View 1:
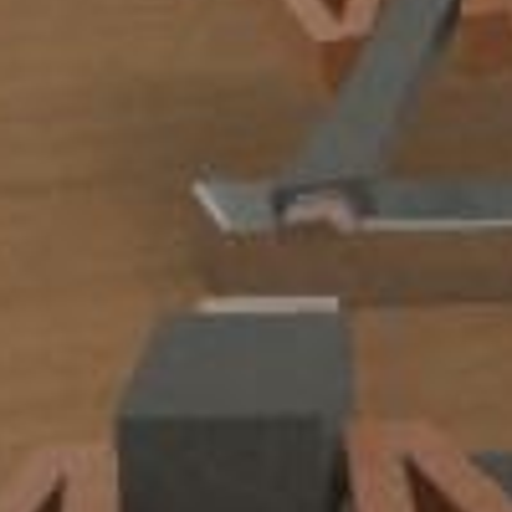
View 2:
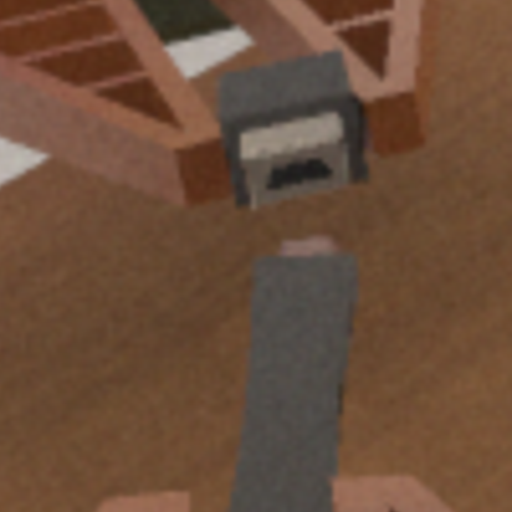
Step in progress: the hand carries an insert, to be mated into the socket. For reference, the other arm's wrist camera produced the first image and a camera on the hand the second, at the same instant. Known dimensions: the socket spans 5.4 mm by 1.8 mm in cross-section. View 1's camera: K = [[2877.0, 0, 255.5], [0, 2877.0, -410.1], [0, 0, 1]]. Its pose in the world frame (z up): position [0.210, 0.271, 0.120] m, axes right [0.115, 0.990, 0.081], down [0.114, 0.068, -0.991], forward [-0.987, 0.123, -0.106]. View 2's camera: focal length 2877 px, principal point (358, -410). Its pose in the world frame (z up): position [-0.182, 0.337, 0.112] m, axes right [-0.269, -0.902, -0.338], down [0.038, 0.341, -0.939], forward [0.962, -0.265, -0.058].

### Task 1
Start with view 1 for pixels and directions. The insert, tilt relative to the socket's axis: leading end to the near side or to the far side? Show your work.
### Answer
Leading end at (307, 230)
50 mm back along its center line: (404, 48)
If it were straight, that would be at (365, 53)
The difference has a component of 17.3 px to the near side
At about 11.44 px/mm, that's 17.3 / 11.44 = 1.5 mm
Its rear end leans asin(1.5 / 50) = 2° that way, so its leading end points to the far side
=> Far side
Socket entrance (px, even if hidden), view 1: (273, 332)
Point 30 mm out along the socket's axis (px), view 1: (320, 190)
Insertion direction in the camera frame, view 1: [-0.12, 0.08, -0.99]
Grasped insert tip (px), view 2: (308, 249)
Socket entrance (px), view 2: (297, 173)
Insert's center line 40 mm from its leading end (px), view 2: (289, 447)
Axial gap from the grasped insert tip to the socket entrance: 21.0 mm
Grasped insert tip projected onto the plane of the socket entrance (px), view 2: (298, 174)
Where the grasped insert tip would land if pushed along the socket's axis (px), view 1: (273, 333)
